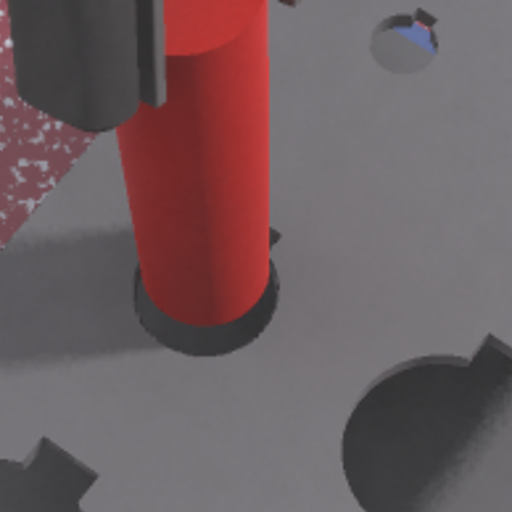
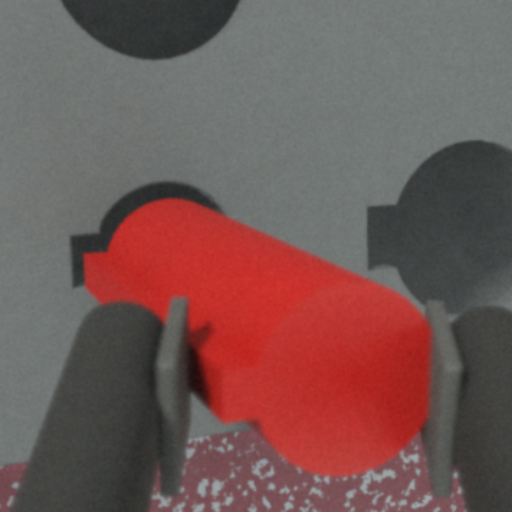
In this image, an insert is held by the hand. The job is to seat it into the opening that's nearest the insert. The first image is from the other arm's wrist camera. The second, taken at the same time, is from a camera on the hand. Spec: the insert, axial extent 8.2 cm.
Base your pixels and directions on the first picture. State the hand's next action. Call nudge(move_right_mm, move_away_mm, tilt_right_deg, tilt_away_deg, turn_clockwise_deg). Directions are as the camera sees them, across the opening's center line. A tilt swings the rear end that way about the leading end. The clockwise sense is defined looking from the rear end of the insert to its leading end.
nudge(-0.4, -0.9, 0, 0, 0)
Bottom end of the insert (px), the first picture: (205, 267)
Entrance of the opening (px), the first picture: (205, 289)
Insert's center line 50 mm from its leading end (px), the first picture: (191, 112)
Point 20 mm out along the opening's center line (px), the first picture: (200, 237)
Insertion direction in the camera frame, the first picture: [0.00, 0.25, 0.97]
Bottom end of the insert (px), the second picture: (171, 263)
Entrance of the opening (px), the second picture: (167, 255)
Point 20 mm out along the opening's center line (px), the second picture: (196, 274)
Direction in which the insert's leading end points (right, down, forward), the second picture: [-0.41, -0.18, 0.90]
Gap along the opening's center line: 7.1 mm
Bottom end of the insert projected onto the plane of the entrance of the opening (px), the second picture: (161, 257)
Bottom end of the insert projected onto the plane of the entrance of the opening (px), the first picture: (207, 284)
